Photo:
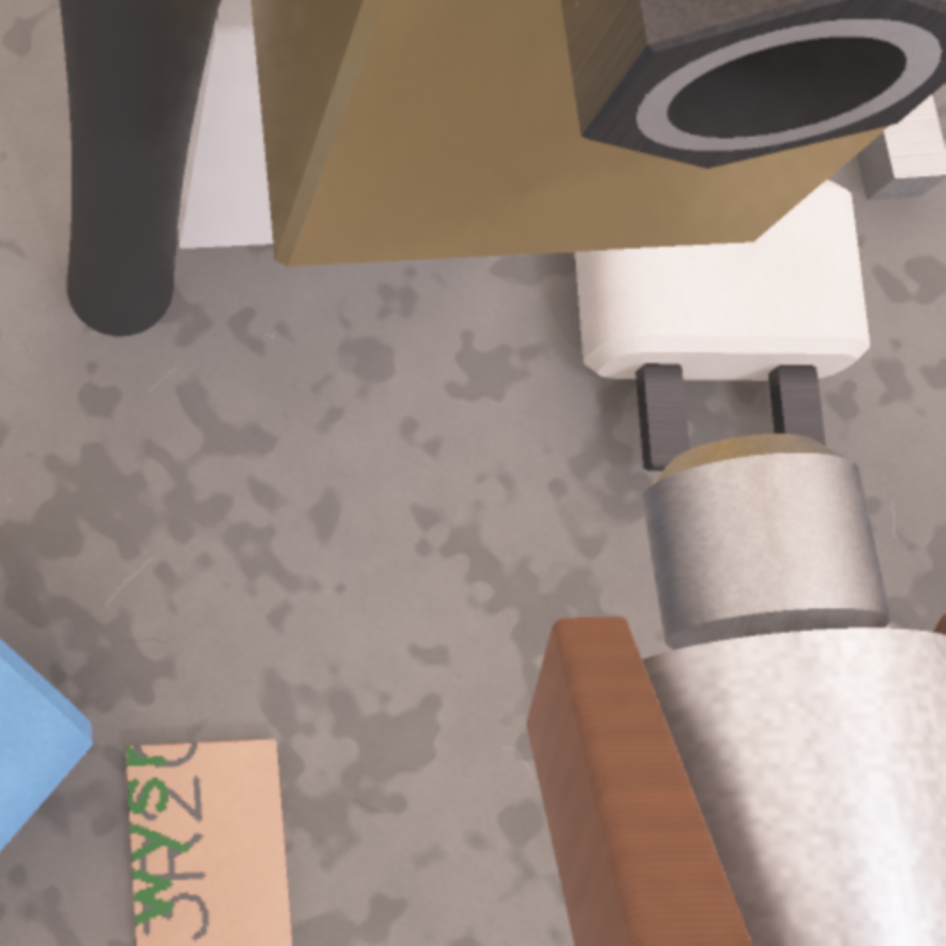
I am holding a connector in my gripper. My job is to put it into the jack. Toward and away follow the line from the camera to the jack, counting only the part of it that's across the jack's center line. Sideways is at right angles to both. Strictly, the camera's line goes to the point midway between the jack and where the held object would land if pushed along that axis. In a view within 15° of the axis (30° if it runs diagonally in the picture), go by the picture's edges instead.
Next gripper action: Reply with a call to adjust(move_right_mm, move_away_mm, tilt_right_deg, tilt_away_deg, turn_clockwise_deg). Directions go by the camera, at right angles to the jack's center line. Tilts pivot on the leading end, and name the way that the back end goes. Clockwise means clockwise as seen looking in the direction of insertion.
adjust(6.1, -12.3, -1, 6, 0)
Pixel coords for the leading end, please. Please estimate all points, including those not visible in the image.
(742, 457)
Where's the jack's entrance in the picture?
(783, 90)
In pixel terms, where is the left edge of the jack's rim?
(667, 117)
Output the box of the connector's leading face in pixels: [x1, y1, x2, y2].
[669, 433, 819, 479]
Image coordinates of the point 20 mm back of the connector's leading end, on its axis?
(798, 757)
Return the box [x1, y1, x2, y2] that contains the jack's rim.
[666, 35, 906, 138]
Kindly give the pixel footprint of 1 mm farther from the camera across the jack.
6.4
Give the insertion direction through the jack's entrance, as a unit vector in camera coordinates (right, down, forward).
[-0.05, -0.97, 0.25]
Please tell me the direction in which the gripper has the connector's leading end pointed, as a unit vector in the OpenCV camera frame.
[-0.02, -0.94, 0.35]
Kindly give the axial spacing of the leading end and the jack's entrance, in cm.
2.0
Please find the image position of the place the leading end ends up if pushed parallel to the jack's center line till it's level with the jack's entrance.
(696, 180)
